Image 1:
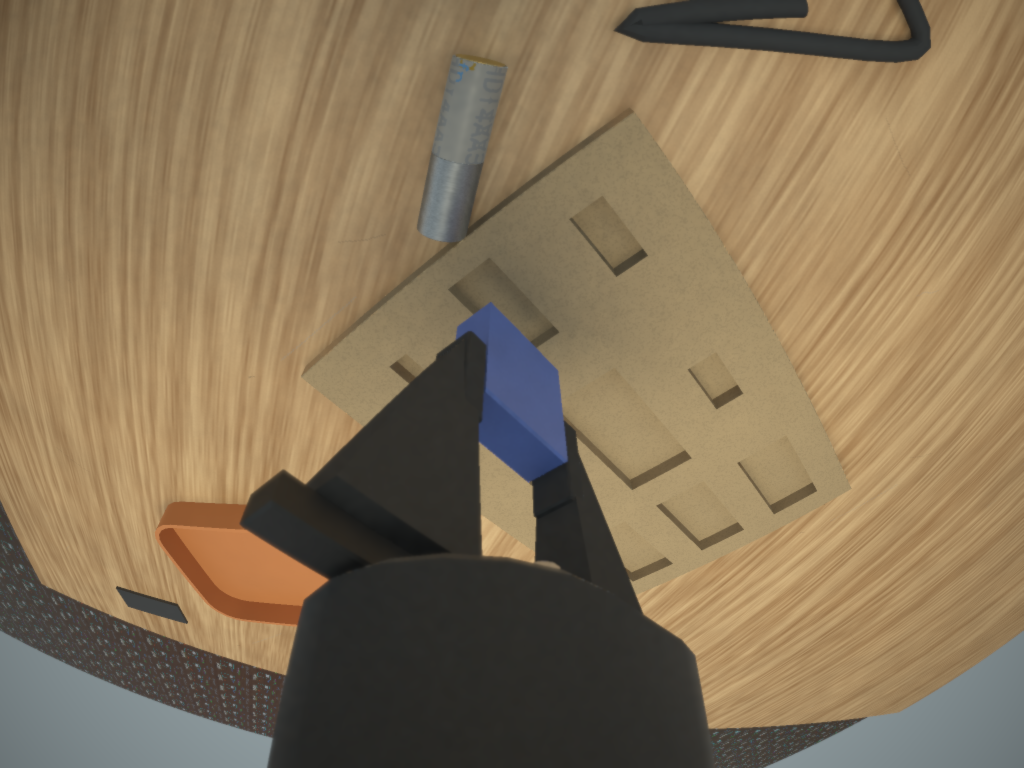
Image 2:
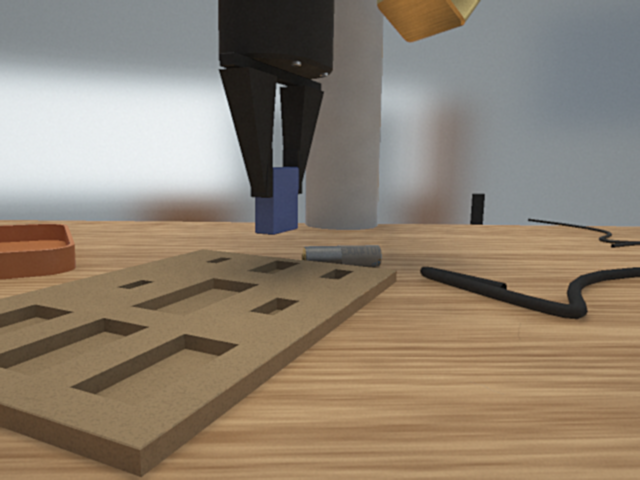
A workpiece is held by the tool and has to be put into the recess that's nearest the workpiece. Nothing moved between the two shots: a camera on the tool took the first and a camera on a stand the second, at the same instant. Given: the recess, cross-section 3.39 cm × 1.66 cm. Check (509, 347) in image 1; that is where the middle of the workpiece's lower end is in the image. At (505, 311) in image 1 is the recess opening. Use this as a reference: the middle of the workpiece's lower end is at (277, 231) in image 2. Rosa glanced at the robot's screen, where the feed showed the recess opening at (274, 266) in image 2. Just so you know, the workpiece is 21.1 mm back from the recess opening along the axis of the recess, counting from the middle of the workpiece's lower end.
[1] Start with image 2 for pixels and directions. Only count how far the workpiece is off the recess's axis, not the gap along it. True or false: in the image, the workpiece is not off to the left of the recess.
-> True
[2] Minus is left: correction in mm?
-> -1.3 mm
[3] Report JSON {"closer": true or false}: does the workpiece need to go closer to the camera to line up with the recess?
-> {"closer": false}
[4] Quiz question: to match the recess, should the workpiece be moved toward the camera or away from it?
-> Away from it
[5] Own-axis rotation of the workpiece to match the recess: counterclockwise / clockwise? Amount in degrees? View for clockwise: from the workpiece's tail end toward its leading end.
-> 0°
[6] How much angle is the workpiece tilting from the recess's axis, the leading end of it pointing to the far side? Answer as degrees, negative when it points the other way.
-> 0
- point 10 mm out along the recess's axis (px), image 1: (504, 328)
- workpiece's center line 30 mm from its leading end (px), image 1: (508, 421)
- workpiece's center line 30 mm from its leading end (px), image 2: (277, 178)
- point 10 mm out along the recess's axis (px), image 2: (274, 250)
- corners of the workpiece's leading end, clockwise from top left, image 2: (256, 233), (280, 228), (296, 229), (273, 235)
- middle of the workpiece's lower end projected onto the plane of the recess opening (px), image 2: (277, 267)
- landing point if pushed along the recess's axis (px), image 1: (509, 308)
